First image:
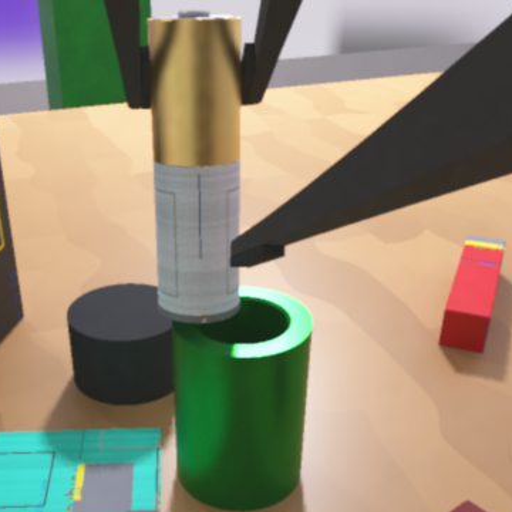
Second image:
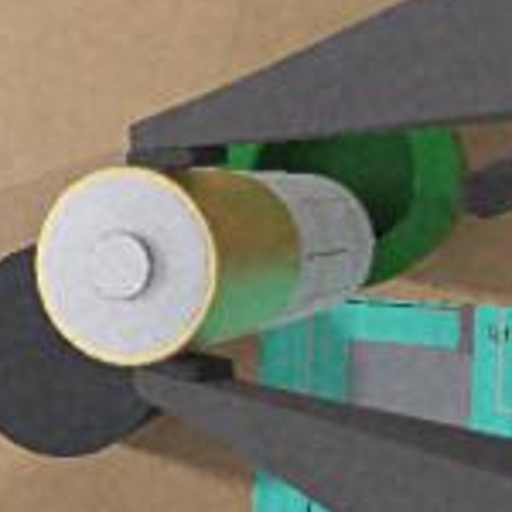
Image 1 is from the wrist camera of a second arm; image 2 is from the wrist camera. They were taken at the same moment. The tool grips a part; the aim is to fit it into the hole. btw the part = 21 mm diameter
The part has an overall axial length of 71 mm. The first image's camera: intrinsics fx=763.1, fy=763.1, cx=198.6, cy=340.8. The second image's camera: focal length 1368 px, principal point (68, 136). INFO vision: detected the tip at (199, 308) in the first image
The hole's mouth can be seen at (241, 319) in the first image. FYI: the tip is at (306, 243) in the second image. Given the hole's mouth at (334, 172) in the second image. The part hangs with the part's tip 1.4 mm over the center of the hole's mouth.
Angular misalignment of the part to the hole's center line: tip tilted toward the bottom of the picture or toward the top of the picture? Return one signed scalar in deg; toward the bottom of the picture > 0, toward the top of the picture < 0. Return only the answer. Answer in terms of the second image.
0.3

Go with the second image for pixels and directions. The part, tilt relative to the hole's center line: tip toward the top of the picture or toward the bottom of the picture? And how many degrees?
down, 0.3°

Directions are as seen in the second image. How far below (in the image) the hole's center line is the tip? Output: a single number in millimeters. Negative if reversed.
10.7

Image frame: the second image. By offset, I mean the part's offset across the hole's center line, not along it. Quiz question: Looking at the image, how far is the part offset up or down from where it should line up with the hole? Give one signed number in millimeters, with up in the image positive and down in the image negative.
-10.7 mm

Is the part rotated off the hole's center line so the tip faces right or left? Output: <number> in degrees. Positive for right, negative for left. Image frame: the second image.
7.5
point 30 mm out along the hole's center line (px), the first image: (244, 209)
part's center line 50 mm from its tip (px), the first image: (195, 109)
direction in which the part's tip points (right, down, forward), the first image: [0.02, 0.91, 0.41]
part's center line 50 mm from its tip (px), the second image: (190, 257)
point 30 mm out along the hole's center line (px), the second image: (304, 170)
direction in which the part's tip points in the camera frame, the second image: [0.43, 0.04, 0.90]
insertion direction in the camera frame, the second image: [0.31, 0.03, 0.95]
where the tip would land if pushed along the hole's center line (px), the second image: (308, 243)
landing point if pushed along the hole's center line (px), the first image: (199, 313)

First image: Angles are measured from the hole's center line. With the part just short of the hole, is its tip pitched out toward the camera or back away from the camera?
Out toward the camera

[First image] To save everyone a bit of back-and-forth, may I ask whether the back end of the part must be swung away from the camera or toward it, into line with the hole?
Toward
